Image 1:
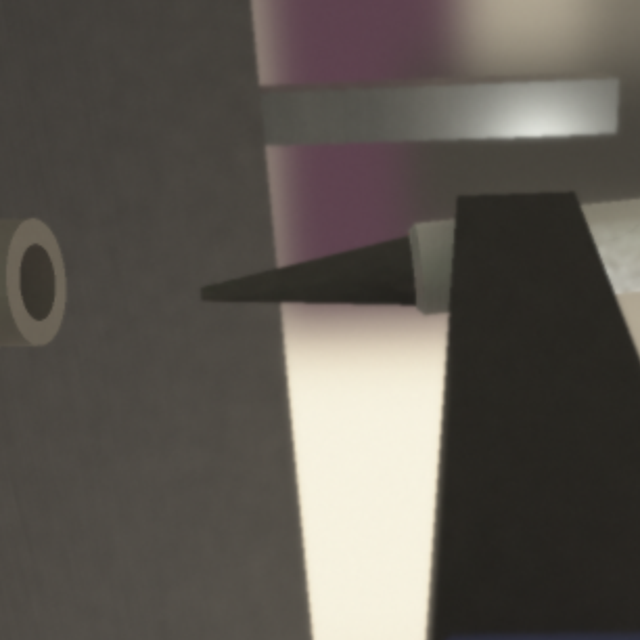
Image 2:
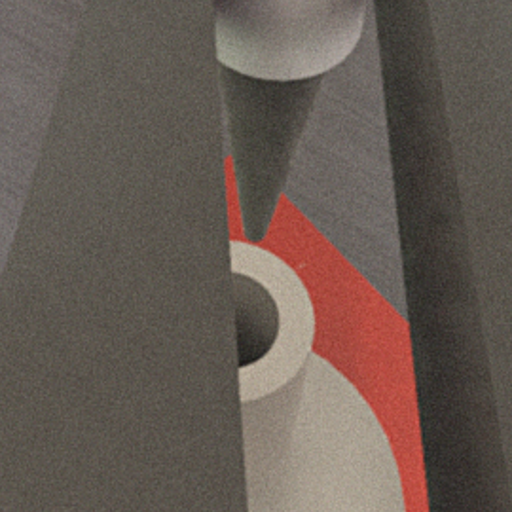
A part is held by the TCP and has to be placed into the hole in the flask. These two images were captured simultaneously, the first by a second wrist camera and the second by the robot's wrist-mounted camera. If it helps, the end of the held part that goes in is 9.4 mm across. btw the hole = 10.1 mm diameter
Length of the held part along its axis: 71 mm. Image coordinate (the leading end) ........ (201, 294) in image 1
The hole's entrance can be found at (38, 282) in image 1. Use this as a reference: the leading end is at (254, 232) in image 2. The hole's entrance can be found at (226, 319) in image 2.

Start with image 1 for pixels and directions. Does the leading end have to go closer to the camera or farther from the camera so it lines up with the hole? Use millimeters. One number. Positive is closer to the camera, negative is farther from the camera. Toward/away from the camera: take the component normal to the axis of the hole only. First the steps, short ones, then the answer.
Image 1: leading end at (201, 294), hole at (38, 282)
Image 2: leading end at (254, 232), hole at (226, 319)
Let g be the gap along the axis, d the offset away from image 1's camera, and s the offset downward in image 1
s ≈ 2.2 mm
In image 1 it looks 19.5 mm out along the axis: 0.9 g + 0.43 d = 19.5
In image 2 it looks 1.7 mm across the axis (right is positive): 0.71 d + 0.7 s = 1.7
Solving: g = 21.6 mm, d = 0.2 mm
So: 0.2
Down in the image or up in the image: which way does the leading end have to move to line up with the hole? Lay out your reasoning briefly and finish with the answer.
Leading end at (201, 294), hole at (38, 282)
Gap along the axis ≈ 21.6 mm
Pushed straight in, it lands at (39, 299)
Its miss has a component of 17.0 px down in the image
Scale that way ≈ 7.65 px/mm
Offset = 17.0 / 7.65 = 2.2 mm
So: Up
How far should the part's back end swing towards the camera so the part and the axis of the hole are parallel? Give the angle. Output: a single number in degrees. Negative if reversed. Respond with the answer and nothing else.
4
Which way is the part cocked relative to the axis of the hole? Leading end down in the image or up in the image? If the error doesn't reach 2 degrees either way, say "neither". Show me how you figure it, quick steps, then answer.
Leading end at (201, 294)
50 mm back along its center line: (580, 251)
If it were straight, that would be at (588, 282)
The difference has a component of 31.2 px up in the image
At about 7.73 px/mm, that's 31.2 / 7.73 = 4.0 mm
Its back end leans asin(4.0 / 50) = 5° that way, so its leading end points down in the image
So: Down
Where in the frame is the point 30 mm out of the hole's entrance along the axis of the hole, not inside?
(265, 275)
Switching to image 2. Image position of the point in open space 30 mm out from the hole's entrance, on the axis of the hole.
(240, 167)
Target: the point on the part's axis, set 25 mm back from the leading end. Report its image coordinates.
(273, 45)
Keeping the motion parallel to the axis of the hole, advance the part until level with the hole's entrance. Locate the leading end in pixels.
(243, 335)
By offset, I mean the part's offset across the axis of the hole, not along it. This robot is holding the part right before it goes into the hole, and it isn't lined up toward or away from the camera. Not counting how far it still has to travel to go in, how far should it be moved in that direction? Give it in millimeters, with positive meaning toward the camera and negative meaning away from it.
-1.4 mm
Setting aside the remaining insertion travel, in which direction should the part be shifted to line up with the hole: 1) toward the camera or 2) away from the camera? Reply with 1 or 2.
2
